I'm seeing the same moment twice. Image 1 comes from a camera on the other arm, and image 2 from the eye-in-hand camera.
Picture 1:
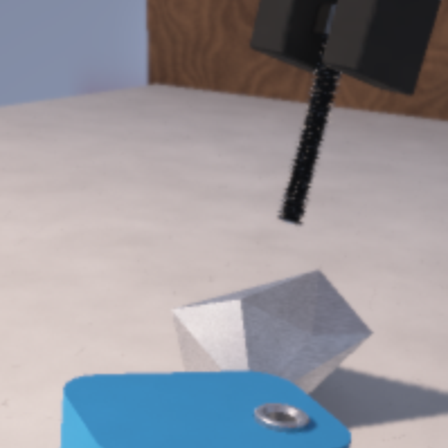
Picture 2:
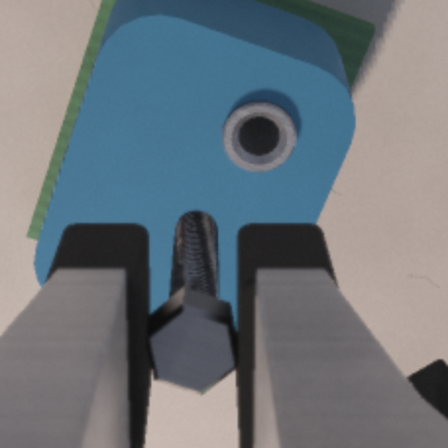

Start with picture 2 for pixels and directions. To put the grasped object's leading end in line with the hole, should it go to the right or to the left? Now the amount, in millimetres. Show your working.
Tip at (196, 229), hole at (259, 138)
Gap along the axis ≈ 40.3 mm
Pushed straight in, it lands at (201, 122)
Its miss has a component of 58.0 px to the left
Scale that way ≈ 5.99 px/mm
Offset = 58.0 / 5.99 = 9.7 mm
=> 9.7 mm right
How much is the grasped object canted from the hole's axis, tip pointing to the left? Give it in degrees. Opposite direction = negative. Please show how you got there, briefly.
Tip at (196, 229)
30 mm back along its center line: (193, 312)
If it were straight, that would be at (191, 344)
The difference has a component of 3.1 px to the right
At about 8.73 px/mm, that's 3.1 / 8.73 = 0.4 mm
Its rear end leans asin(0.4 / 30) = 1° that way, so its tip points to the left
=> 1
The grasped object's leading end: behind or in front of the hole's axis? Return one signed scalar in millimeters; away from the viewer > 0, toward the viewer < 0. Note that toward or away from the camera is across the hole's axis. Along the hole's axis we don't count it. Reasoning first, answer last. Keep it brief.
Picture 2: tip at (196, 229), hole at (259, 138)
Picture 1: tip at (289, 222), hole at (282, 413)
Let g be the gap along the axis, d the offset away from picture 2's camera, and s the offset to the right in picture 2
s ≈ -9.7 mm
In picture 2 it looks 11.7 mm out along the axis: 0.37 g + 0.93 d + 0.06 s = 11.7
In picture 1 it looks 40.4 mm out along the axis: 0.92 g - 0.31 d - 0.24 s = 40.4
Solving: g = 40.4 mm, d = -2.9 mm
=> -2.9
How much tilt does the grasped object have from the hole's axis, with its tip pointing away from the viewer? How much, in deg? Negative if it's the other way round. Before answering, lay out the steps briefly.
If it were straight, the grasped object would be seen about 26° from end-on
It's seen about 18° from end-on
Its rear end leans 26 - 18 = 8° toward the viewer, so its tip points away from the viewer
=> 8
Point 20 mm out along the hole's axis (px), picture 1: (297, 329)
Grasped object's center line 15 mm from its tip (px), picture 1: (308, 148)
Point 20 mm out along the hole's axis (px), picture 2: (262, 187)
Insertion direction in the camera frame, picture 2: [0.01, -0.46, 0.89]
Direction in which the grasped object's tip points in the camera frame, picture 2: [0.00, -0.33, 0.94]
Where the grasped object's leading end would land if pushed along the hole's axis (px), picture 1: (260, 395)
